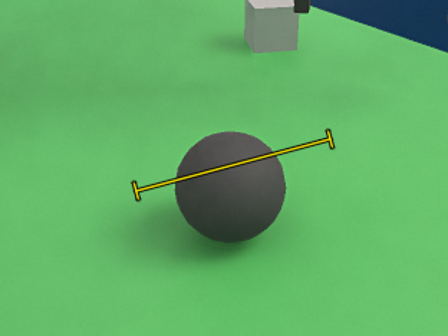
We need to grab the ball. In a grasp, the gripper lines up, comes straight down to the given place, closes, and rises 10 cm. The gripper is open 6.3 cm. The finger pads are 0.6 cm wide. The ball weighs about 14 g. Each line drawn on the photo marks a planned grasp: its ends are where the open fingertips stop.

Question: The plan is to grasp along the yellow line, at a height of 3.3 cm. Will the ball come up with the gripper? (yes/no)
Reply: no
